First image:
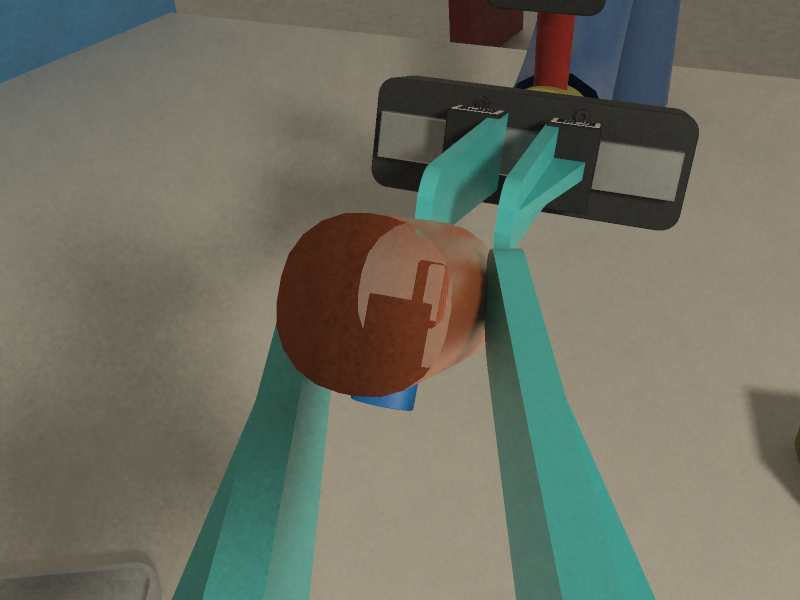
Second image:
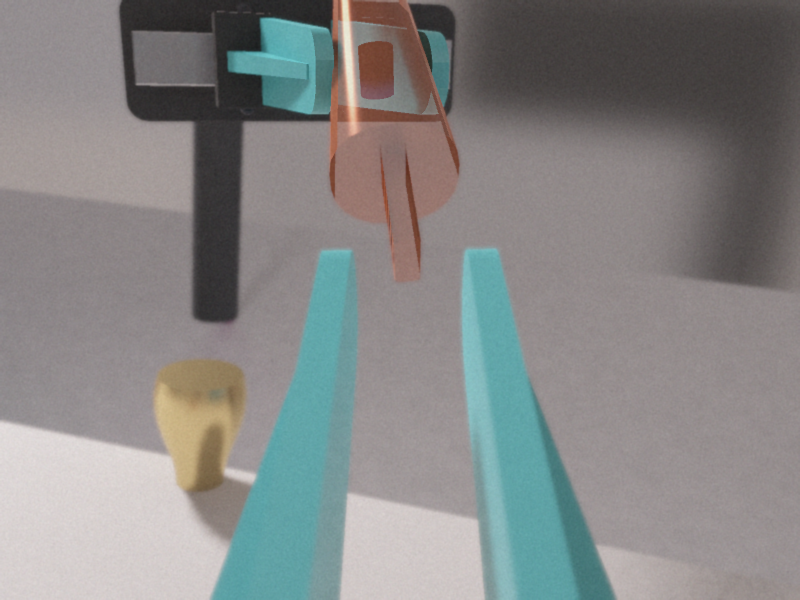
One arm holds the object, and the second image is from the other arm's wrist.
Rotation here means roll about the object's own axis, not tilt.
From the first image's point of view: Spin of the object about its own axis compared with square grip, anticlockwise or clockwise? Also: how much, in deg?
11° clockwise
